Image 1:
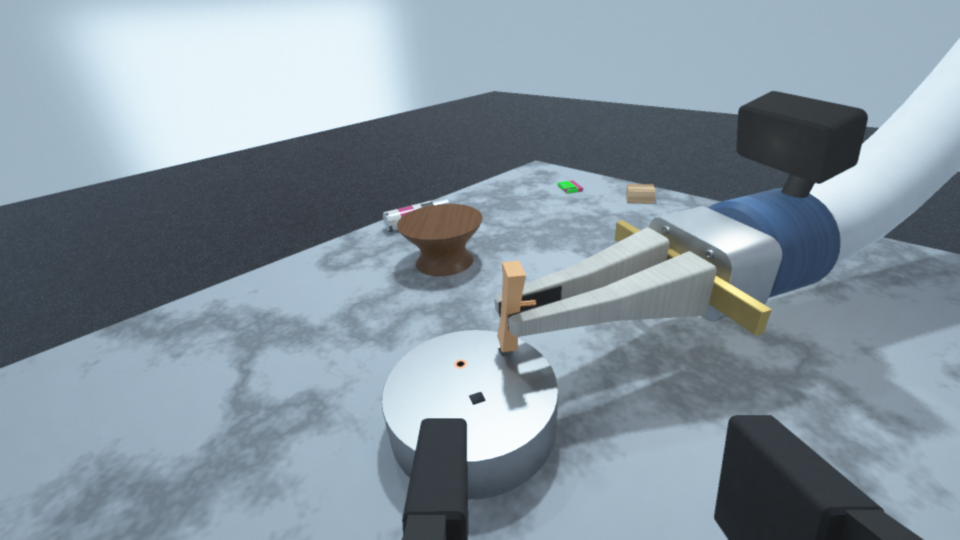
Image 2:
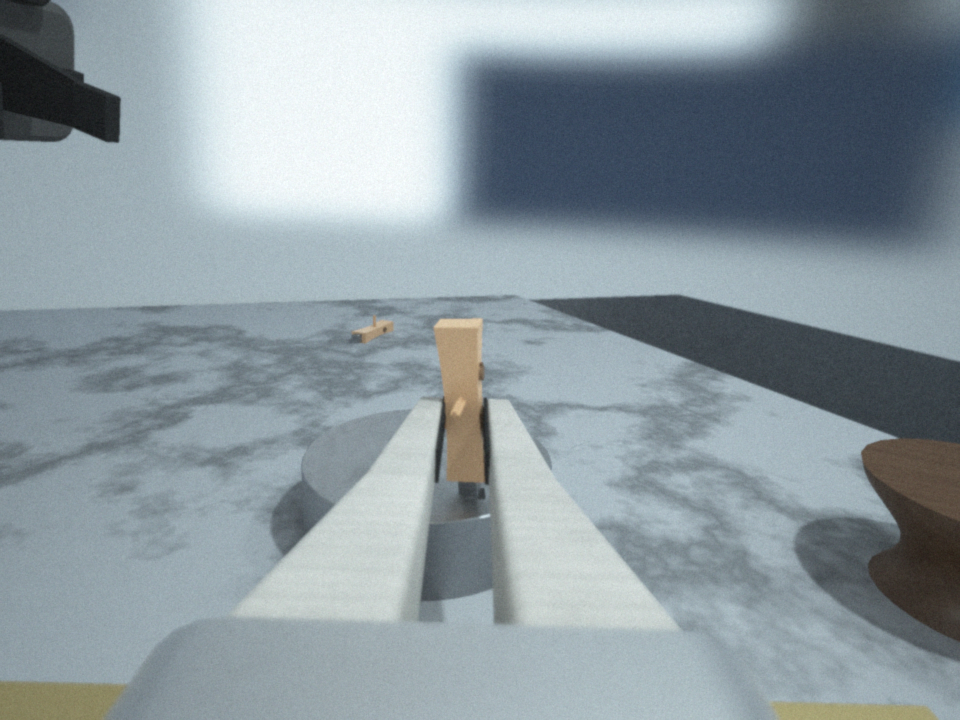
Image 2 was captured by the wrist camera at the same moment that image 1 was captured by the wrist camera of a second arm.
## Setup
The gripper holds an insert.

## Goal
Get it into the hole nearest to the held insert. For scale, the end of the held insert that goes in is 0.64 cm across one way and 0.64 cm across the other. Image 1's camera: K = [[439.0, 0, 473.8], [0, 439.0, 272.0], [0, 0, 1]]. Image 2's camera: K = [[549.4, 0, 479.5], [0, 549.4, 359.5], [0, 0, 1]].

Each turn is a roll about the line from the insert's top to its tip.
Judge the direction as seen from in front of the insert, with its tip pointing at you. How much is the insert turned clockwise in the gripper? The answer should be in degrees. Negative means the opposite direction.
-9.6

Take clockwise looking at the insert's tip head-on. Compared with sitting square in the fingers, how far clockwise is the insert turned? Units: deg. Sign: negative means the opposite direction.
-9.6

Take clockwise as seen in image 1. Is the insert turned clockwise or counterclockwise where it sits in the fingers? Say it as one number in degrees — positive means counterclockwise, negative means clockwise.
-9.6
